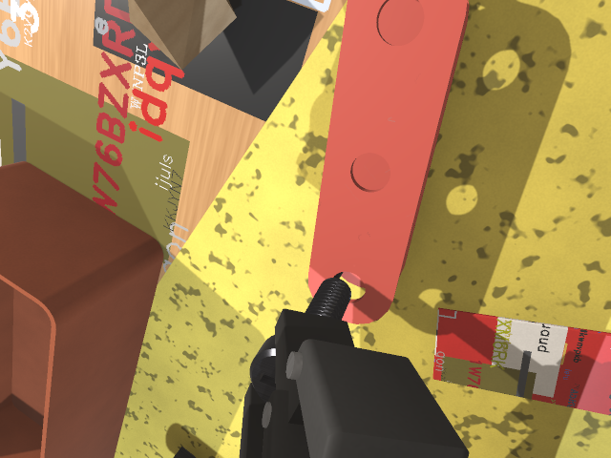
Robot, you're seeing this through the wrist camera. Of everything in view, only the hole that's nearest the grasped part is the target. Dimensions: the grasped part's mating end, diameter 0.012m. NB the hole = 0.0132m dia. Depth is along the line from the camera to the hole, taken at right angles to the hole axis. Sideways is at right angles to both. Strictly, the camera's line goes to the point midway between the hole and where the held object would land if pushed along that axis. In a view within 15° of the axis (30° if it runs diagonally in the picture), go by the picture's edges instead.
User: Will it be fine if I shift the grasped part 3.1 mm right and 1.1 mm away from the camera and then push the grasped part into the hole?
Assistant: No. Tilt the grasped part's tail end 2° left, pivoting on its tip. Then make that move, and push it straight in.

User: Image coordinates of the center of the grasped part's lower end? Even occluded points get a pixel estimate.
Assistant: [335, 291]

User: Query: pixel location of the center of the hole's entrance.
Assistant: [347, 287]

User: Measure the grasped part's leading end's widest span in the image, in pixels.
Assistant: 33 px

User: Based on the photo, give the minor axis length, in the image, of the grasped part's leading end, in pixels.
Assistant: 26 px

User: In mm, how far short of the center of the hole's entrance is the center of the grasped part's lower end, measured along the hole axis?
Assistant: 7.6 mm

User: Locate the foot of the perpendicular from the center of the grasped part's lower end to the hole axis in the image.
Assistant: [342, 297]

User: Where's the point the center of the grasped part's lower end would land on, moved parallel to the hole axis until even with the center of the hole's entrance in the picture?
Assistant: [341, 281]

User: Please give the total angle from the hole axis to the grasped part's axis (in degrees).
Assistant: 3°
